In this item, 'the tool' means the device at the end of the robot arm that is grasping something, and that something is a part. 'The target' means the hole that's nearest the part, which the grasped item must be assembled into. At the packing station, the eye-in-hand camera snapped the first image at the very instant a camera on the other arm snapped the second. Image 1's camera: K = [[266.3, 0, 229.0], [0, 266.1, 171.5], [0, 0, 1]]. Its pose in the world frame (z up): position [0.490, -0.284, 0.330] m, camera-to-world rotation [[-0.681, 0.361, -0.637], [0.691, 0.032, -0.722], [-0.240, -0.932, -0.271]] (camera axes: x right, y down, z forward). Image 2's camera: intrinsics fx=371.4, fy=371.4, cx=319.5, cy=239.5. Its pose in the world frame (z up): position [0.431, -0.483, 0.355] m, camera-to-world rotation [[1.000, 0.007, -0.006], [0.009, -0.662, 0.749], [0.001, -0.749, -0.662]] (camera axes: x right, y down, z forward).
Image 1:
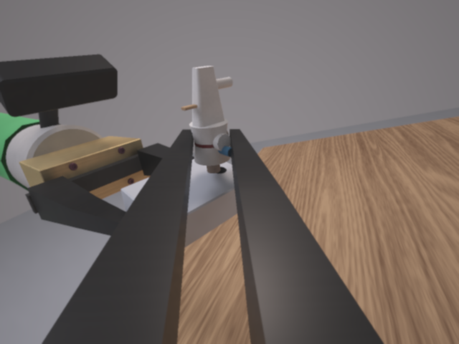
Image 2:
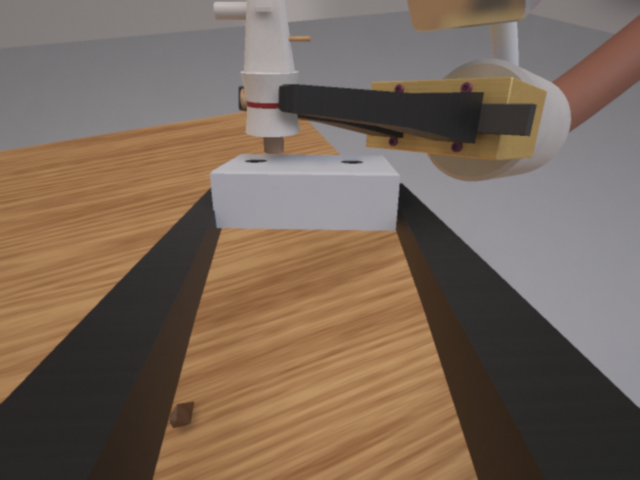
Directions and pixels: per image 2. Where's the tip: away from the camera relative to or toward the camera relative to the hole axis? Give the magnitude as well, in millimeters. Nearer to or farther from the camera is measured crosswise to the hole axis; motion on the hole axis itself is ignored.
Away, 0.9 mm
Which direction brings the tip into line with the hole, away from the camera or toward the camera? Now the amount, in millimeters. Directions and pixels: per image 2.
Toward, 0.9 mm
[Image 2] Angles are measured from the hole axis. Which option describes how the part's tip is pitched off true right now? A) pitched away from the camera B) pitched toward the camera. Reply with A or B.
A
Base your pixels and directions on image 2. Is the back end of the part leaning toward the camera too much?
Yes
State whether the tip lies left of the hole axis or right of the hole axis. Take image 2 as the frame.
Right
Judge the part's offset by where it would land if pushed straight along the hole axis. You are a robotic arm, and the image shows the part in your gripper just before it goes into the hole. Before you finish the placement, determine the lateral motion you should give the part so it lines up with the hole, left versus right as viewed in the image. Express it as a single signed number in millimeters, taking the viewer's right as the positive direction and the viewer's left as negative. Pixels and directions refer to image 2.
-5.8 mm
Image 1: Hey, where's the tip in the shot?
[213, 170]
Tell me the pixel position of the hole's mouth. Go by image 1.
[219, 170]
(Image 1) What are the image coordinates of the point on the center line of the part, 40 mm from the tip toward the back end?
[204, 80]
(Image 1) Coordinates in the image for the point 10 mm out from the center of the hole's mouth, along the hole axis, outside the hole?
[219, 151]
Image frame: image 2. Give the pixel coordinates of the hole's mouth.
[256, 161]
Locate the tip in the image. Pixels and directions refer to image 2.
[274, 151]
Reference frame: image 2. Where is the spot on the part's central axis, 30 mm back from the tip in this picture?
[268, 43]
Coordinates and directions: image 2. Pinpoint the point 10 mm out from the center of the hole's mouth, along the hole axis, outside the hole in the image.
[254, 127]
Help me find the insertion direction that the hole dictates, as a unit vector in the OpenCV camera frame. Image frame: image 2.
[0.00, 0.94, 0.35]
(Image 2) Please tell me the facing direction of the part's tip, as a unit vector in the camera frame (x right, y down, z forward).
[0.00, 0.88, 0.47]
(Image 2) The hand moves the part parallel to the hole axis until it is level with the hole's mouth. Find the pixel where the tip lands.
[274, 160]
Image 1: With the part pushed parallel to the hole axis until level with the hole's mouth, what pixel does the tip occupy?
[213, 175]
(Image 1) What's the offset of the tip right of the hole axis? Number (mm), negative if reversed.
-2.7
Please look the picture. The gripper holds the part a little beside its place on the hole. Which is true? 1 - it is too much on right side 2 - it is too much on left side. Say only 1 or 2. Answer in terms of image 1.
2
